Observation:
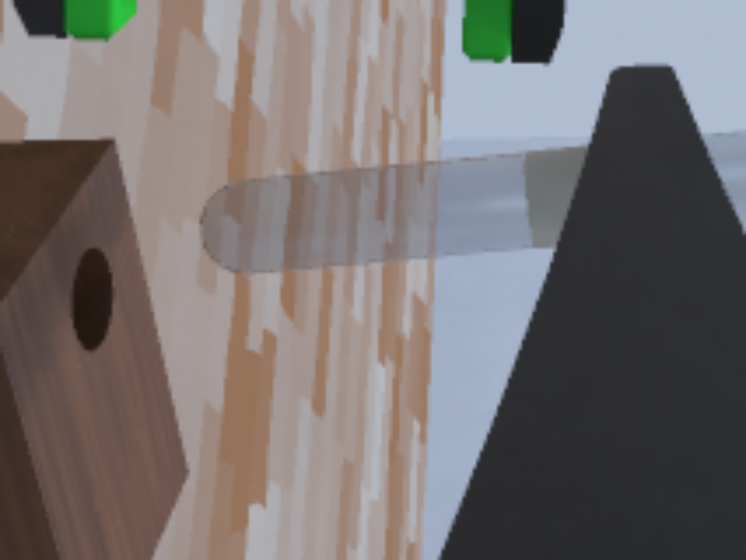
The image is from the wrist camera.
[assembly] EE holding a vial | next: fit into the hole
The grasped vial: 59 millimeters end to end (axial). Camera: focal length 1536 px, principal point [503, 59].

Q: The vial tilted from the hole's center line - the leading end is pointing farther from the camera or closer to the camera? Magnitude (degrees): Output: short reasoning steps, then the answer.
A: If it were straight, the vial would be seen about 71° from end-on
It's seen about 72° from end-on
Its rear end leans 72 - 71 = 1° farther from the camera, so its leading end points closer to the camera
So: closer, 1°
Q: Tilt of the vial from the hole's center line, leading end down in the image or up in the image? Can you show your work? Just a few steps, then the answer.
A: Leading end at [202, 231]
30 mm back along its center line: [545, 198]
If it were straight, that would be at [546, 226]
The difference has a component of 27.6 px up in the image
At about 11.9 px/mm, that's 27.6 / 11.9 = 2.3 mm
Its rear end leans asin(2.3 / 30) = 4° that way, so its leading end points down in the image
So: down
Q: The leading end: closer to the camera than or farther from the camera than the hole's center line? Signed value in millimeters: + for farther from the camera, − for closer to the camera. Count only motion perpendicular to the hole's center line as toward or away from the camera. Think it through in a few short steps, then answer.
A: Leading end at [202, 231], hole at [93, 299]
Gap along the axis ≈ 8.6 mm
Pushed straight in, it lands at [108, 232]
Its miss has a component of 13.5 px farther from the camera
Scale that way ≈ 4.59 px/mm
Offset = 13.5 / 4.59 = 2.9 mm
So: +2.9
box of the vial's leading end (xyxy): [195, 209, 209, 252]
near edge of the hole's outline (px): [71, 300]
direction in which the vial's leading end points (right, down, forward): [-0.99, 0.10, 0.11]
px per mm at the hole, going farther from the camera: 4.7
